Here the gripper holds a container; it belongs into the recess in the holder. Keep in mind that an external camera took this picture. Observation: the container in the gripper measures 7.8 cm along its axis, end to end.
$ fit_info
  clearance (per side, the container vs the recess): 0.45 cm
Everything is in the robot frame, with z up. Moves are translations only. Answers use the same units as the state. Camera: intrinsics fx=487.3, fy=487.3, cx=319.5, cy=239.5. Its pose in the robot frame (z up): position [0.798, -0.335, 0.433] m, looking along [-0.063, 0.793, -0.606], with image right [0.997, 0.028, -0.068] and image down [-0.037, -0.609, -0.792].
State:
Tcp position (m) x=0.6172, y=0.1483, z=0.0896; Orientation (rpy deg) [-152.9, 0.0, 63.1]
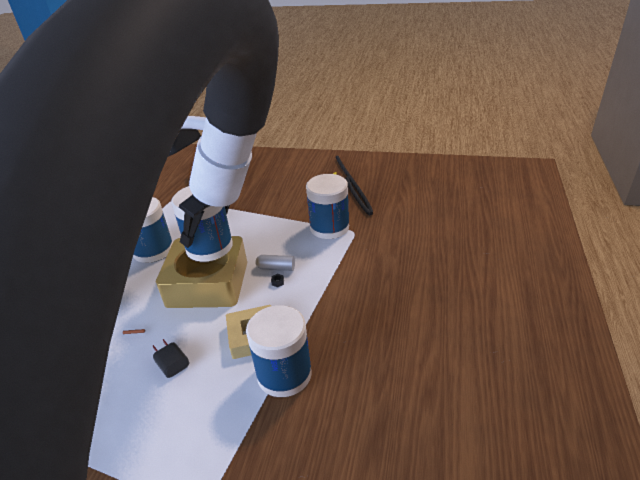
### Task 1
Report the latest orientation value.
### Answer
[-152.9, 0.0, 63.1]
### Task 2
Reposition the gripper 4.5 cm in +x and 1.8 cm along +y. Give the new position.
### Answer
x=0.6622, y=0.1663, z=0.0896
